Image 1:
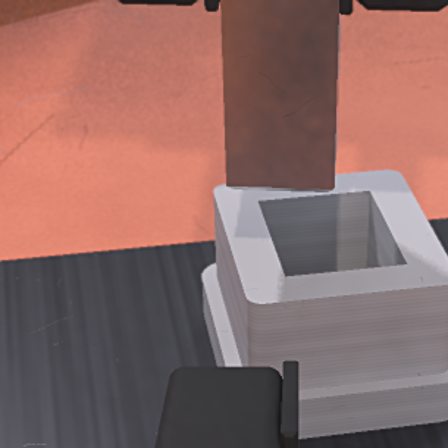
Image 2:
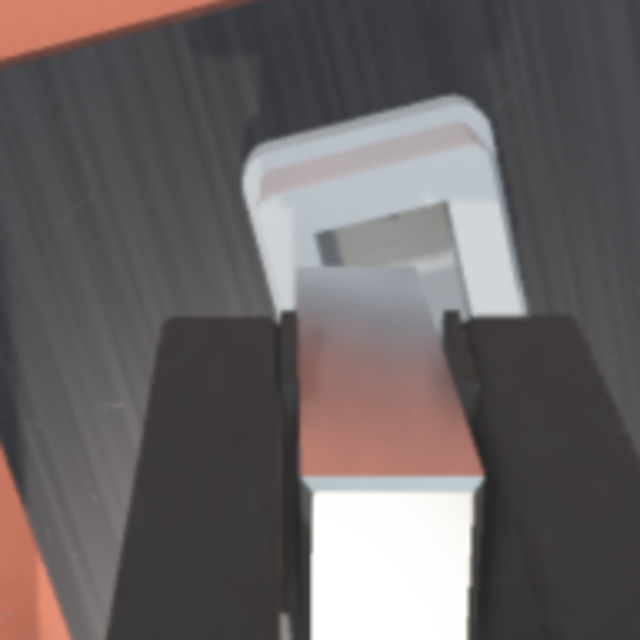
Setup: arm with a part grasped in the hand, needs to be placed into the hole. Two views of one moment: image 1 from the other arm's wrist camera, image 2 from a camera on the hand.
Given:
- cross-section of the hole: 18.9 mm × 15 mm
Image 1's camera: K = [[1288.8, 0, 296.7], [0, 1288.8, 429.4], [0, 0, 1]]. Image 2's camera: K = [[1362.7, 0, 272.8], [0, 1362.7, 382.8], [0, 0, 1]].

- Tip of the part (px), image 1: (284, 161)
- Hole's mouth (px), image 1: (329, 231)
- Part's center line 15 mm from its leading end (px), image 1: (284, 40)
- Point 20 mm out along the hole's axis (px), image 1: (333, 79)
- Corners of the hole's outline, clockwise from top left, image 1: (257, 200), (370, 190), (407, 264), (285, 276)
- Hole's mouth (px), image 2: (399, 296)
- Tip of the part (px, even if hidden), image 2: (353, 338)
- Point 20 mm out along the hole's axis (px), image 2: (415, 358)
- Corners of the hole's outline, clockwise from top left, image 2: (313, 233), (448, 199), (482, 357), (353, 388)
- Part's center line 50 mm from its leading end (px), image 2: (388, 574)
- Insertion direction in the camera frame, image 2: [0.00, -0.37, 0.93]
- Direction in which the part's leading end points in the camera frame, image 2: [0.00, -0.37, 0.93]
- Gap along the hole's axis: 10.1 mm
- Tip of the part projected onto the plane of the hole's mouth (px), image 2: (348, 308)
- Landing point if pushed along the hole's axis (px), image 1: (284, 235)
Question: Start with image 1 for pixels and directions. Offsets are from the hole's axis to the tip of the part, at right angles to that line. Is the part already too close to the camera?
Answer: Yes
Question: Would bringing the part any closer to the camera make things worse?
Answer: Yes
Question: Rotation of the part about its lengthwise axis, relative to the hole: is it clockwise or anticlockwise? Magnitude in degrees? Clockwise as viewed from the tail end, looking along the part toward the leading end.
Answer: Clockwise, 14.3 deg
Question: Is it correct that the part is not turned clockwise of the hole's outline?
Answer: No
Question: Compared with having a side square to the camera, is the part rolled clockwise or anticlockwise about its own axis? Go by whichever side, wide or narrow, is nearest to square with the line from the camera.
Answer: Clockwise
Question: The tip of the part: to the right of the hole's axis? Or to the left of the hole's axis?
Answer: Left
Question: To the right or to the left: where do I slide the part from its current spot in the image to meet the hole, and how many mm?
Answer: To the right, 5.7 mm
